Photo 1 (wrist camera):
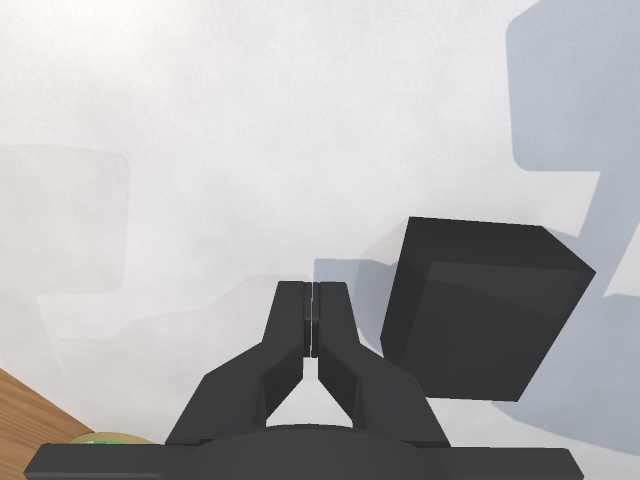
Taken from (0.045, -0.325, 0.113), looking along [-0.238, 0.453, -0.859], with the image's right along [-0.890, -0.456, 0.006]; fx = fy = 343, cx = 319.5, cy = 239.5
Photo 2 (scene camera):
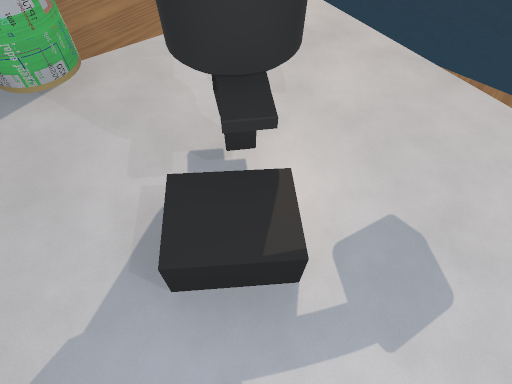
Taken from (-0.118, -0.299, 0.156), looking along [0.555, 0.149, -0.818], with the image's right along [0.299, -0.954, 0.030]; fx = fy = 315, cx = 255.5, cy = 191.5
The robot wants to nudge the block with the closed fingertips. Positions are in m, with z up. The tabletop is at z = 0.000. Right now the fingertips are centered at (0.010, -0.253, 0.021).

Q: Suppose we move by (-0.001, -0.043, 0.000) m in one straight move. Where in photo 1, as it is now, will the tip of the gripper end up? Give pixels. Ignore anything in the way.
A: (380, 202)

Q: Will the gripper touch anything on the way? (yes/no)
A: no
